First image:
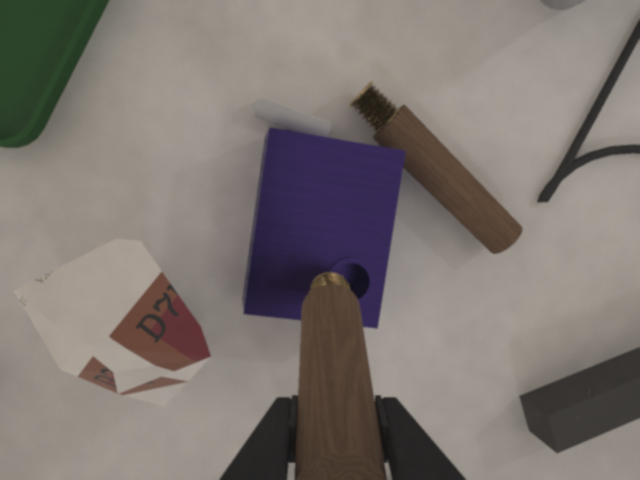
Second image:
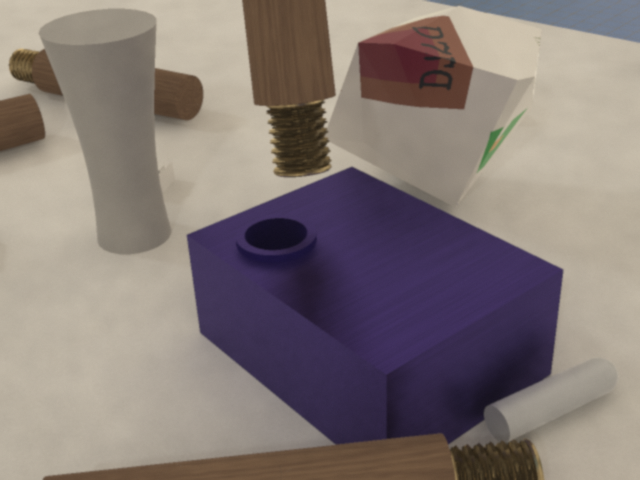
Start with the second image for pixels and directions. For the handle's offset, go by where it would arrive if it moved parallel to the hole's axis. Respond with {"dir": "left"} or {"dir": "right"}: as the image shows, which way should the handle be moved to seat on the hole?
{"dir": "left"}

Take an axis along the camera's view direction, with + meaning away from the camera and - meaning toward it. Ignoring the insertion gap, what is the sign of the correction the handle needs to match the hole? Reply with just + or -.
-

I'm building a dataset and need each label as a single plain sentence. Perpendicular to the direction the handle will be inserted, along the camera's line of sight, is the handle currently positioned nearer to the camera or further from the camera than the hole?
It is positioned further from the camera.

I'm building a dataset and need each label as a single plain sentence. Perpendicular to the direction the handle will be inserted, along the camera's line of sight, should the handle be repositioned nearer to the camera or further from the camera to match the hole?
It should be repositioned nearer to the camera.

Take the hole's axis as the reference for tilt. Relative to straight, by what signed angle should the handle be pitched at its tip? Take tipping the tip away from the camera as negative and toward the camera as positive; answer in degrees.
-15.9°

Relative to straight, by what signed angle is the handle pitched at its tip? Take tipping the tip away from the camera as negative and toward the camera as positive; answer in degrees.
+15.9°

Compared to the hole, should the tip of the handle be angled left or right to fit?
Left.

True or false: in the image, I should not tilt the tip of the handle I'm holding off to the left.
False
